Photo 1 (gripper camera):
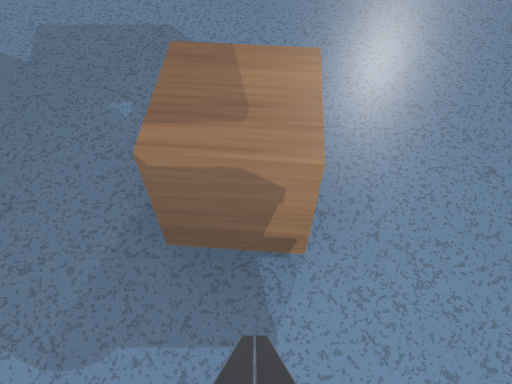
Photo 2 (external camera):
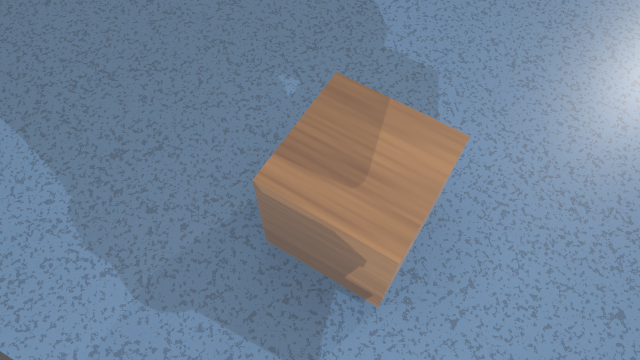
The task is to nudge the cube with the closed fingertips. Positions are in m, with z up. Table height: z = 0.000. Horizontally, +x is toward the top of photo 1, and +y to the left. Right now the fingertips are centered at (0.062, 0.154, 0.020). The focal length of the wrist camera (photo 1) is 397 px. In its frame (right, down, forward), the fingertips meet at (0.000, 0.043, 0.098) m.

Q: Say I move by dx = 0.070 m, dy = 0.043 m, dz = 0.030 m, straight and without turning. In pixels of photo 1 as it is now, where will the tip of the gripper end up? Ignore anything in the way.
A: (104, 81)

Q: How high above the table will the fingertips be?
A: 0.051 m

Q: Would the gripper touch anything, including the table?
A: Yes
